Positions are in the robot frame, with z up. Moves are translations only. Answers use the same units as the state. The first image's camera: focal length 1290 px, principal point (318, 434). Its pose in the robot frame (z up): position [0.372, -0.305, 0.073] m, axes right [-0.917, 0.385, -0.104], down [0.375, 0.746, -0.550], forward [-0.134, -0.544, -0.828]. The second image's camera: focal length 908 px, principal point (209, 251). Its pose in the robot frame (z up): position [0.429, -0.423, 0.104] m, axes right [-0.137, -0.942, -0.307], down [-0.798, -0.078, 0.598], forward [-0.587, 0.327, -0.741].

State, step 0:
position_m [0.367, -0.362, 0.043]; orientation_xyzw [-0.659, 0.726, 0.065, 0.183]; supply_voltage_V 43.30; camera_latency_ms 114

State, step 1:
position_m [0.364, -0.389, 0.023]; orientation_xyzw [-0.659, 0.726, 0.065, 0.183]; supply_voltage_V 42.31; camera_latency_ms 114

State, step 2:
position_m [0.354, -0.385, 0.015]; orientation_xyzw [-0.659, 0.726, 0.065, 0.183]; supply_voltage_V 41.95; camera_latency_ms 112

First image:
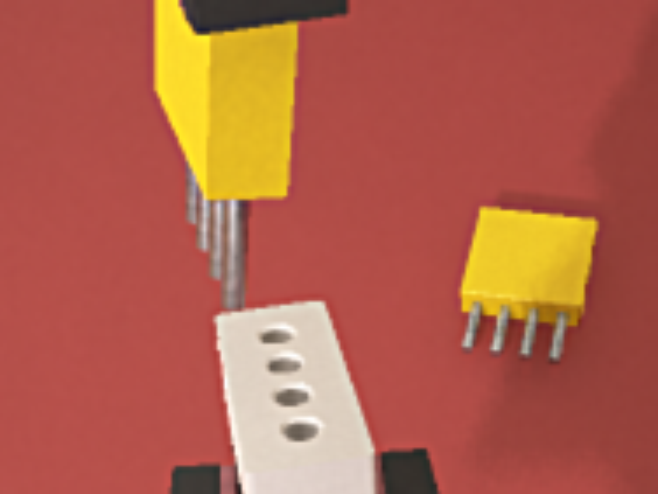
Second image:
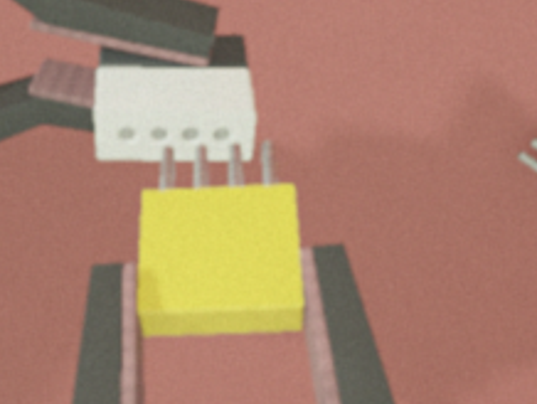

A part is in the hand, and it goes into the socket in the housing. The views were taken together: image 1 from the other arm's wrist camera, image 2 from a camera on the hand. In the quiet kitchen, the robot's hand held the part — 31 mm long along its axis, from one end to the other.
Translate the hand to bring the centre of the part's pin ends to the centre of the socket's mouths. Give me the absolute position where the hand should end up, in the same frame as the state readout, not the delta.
[0.352, -0.375, 0.009]
